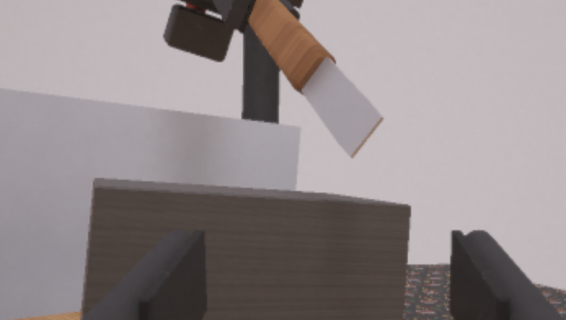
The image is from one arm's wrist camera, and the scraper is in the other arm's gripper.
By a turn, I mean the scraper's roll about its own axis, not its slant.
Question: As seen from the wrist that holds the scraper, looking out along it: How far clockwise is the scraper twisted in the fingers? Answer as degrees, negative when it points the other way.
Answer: -15

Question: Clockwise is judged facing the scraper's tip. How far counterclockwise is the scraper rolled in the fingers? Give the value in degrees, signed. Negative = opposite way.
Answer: -15
